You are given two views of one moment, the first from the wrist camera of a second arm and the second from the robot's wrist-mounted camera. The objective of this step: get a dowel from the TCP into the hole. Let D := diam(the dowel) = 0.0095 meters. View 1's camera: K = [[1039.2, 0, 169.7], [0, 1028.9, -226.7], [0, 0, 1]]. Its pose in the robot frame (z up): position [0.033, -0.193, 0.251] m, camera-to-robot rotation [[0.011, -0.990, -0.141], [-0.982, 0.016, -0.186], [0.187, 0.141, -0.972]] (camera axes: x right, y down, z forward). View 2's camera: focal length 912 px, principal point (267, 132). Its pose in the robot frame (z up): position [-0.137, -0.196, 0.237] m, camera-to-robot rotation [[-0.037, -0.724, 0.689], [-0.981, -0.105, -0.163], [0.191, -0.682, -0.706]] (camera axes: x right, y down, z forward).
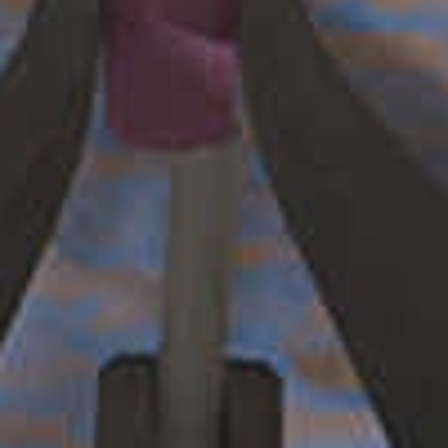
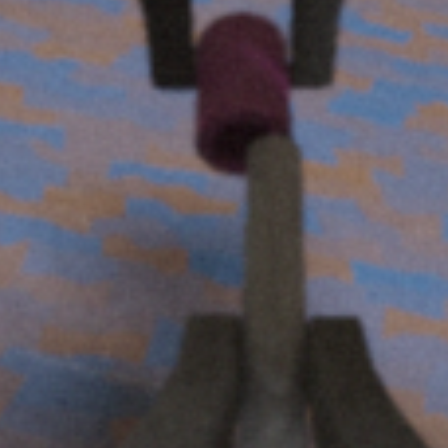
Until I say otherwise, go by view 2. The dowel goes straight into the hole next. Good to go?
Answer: No. Tilt the dowel's tail end 2.6 degrees right, pivoting on its tip. Shift the dowel 5.2 mm left and 1.2 mm toward the camera. Then push it straight in.
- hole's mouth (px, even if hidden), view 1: (167, 121)
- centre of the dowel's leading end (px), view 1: (207, 128)
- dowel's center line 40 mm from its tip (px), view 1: (188, 403)
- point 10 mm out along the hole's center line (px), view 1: (166, 192)
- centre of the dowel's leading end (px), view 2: (275, 154)
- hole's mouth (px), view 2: (244, 145)
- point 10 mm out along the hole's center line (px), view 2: (245, 189)
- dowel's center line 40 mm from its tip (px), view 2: (273, 363)
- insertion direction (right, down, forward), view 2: [-0.03, -0.71, 0.70]
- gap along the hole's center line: 1.4 mm
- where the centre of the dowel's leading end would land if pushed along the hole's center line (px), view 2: (274, 148)
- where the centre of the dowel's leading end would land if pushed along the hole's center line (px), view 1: (207, 118)
